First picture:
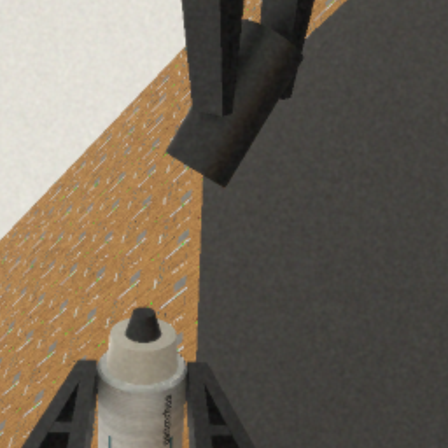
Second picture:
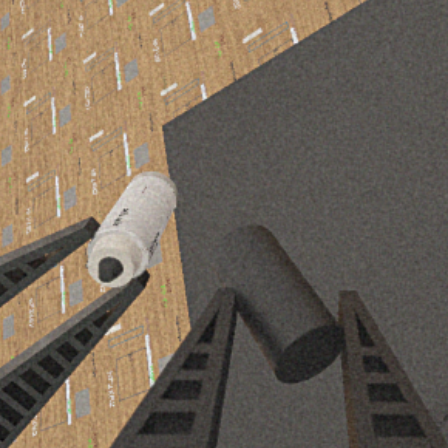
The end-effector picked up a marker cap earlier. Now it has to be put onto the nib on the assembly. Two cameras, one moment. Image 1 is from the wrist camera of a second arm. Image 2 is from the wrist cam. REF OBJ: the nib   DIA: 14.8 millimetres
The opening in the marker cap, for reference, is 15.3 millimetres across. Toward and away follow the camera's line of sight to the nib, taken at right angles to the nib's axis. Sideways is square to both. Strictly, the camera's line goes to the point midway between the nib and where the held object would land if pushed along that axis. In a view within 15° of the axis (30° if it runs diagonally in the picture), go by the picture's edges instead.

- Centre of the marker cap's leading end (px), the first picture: (194, 170)
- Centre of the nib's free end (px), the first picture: (143, 312)
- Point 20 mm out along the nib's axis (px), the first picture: (146, 217)
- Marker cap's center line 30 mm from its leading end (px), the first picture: (259, 61)
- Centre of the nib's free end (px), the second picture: (105, 276)
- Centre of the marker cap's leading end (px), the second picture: (242, 251)
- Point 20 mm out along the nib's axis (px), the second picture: (82, 316)
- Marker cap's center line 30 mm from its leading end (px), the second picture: (299, 336)
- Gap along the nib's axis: 16.2 mm
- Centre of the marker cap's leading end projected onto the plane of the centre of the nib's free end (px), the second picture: (248, 223)
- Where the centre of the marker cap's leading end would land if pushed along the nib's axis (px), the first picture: (191, 231)
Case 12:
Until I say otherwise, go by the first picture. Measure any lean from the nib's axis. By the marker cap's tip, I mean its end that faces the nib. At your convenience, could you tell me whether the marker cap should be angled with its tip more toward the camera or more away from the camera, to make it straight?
Away
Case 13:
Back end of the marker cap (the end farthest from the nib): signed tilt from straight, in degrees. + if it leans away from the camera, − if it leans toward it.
16.3°
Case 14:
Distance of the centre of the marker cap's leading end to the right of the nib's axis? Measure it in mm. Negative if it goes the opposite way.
9.8
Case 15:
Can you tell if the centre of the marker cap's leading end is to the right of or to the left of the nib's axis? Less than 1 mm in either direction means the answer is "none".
Right
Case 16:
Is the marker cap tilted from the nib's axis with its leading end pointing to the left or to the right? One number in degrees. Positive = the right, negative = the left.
-28.2
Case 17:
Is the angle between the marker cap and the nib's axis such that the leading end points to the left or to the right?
Left
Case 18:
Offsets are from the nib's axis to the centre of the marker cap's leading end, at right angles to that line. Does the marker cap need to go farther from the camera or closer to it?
Closer to the camera, by 43.2 mm.
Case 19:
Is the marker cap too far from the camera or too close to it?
Too far from the camera, by 43.2 mm.
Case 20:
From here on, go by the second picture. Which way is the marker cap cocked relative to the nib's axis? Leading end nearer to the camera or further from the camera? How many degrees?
Nearer, 2.6°
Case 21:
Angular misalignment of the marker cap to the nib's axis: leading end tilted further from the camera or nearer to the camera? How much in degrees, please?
Nearer, 2.6°
